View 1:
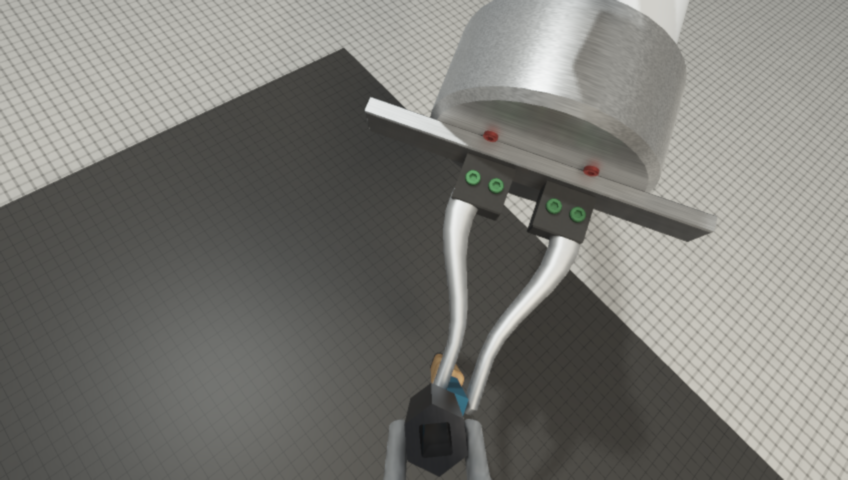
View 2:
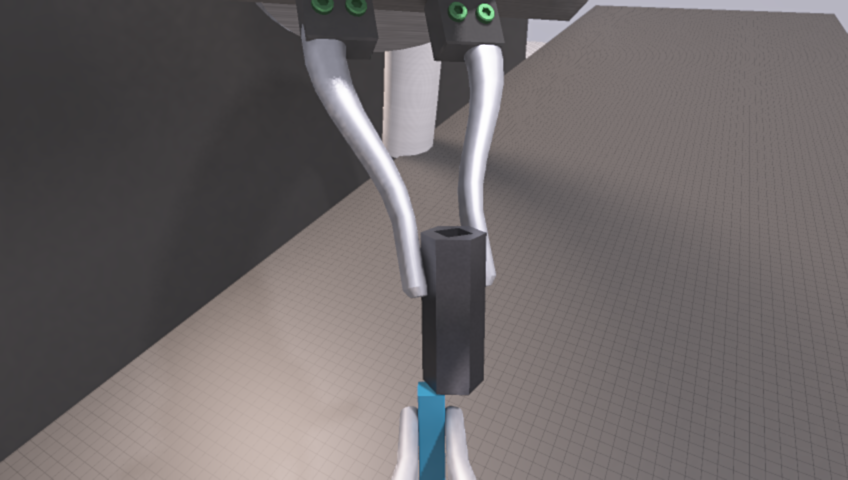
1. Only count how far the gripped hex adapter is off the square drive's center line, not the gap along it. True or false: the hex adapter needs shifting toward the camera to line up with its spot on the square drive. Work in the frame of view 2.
True

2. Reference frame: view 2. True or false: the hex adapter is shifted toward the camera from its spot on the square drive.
False

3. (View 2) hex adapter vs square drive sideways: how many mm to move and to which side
5.2 mm, left

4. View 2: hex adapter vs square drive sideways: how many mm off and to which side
5.2 mm, right

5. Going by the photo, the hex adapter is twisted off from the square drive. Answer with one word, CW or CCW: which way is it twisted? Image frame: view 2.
CCW

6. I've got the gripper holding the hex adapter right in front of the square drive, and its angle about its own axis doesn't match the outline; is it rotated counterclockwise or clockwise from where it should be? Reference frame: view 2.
It's rotated 26.1° counterclockwise from where it should be.

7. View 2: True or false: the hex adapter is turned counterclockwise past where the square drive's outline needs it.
True
